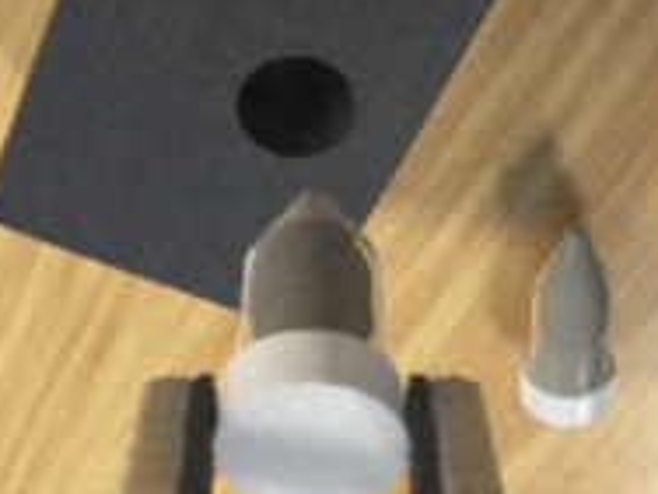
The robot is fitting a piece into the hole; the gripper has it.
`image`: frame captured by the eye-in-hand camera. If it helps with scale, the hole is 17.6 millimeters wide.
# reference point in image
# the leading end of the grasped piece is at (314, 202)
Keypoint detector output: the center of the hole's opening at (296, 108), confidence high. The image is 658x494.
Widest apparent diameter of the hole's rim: 120 px
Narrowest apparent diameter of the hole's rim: 102 px
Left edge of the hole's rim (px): (236, 107)
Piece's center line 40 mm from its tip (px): (311, 417)
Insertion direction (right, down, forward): [0.00, -0.47, 0.89]
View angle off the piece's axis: 35°
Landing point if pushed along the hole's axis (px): (314, 128)
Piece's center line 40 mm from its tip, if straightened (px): (315, 417)

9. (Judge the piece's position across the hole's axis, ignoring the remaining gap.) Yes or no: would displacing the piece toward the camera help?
Yes

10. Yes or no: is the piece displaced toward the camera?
No

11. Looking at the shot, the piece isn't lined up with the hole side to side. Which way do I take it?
Left

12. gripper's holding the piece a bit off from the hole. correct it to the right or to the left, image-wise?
to the left
